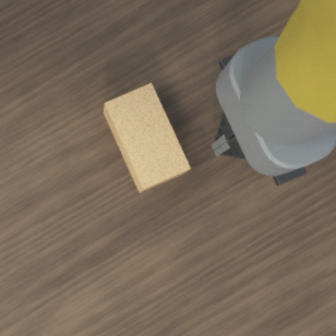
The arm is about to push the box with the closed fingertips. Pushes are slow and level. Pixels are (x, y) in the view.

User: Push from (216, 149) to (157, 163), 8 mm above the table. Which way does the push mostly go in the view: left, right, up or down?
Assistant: left

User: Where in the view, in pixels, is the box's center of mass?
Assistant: (145, 139)

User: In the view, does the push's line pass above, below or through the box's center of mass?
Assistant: Below it

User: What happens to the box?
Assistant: It slides, and turns clockwise by about 20° (seen from above).
